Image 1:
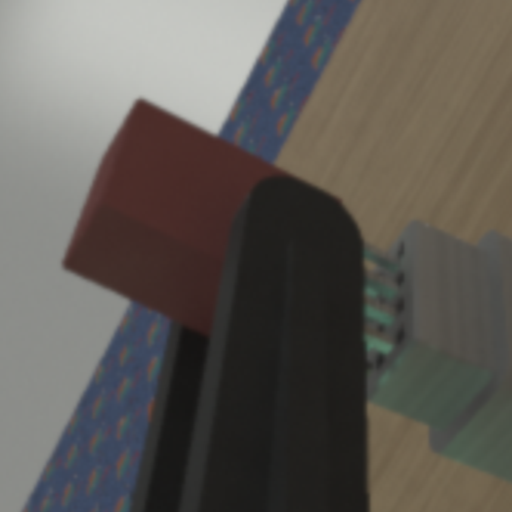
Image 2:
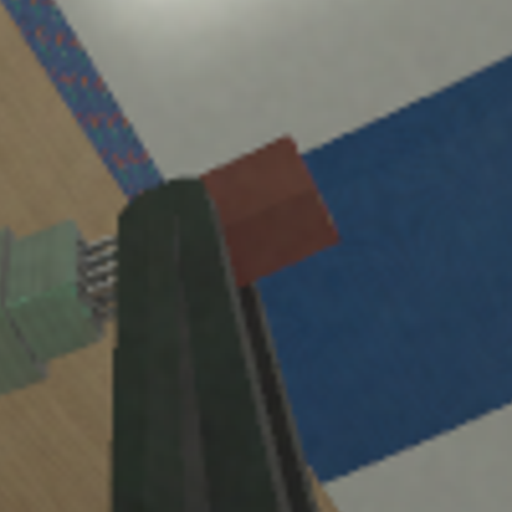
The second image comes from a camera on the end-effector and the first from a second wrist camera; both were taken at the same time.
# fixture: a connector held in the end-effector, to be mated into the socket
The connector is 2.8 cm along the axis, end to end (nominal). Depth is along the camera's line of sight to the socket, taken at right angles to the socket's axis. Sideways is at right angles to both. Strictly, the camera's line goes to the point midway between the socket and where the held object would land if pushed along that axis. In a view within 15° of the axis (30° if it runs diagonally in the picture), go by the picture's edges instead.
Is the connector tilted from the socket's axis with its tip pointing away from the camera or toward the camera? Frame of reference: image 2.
toward
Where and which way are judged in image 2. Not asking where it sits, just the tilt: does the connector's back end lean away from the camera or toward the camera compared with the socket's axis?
away
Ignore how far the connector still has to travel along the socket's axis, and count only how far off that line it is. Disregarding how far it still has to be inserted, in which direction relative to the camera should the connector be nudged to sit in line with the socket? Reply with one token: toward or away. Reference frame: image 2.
away
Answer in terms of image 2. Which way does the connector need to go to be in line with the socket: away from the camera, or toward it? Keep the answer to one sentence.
It needs to go away from the camera.
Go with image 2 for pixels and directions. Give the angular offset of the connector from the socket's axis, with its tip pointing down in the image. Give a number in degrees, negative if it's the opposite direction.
1.3
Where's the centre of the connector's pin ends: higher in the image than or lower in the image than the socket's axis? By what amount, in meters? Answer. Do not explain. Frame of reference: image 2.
lower, 0.0009 m
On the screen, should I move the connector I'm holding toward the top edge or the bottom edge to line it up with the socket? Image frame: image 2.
top
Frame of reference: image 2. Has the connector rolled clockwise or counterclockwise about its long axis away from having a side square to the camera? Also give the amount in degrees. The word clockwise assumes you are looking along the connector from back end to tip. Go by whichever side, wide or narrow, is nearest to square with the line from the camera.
counterclockwise, 27.8°
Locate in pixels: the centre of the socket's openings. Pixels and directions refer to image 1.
[388, 306]
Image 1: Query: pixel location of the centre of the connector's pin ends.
[383, 317]
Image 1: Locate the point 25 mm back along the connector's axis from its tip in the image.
[129, 192]
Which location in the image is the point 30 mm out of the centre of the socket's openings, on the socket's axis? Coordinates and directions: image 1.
[78, 174]
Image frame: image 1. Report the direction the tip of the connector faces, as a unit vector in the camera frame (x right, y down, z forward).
[0.86, 0.44, 0.25]
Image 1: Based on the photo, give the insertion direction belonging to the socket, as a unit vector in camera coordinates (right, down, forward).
[0.87, 0.39, 0.30]
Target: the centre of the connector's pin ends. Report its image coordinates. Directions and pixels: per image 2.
[93, 283]
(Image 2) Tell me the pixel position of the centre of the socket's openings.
[88, 277]
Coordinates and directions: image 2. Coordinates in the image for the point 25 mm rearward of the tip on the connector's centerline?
[293, 195]
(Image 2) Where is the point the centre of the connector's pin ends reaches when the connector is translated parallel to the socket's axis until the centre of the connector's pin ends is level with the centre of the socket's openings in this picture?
[89, 285]
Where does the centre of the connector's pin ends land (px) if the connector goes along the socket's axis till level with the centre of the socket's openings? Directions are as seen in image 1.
[389, 319]
